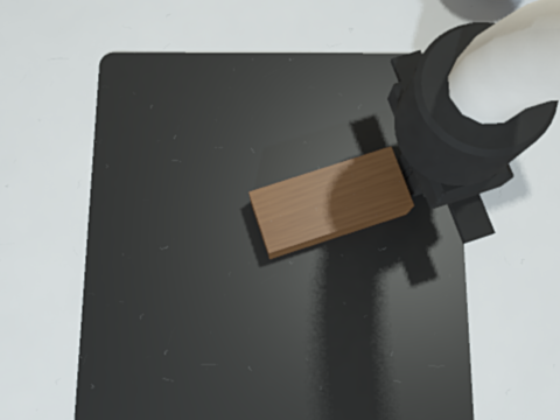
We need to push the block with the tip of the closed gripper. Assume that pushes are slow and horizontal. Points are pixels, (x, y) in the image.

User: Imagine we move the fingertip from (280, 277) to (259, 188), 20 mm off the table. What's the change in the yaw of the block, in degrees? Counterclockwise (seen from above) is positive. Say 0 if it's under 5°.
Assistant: -48
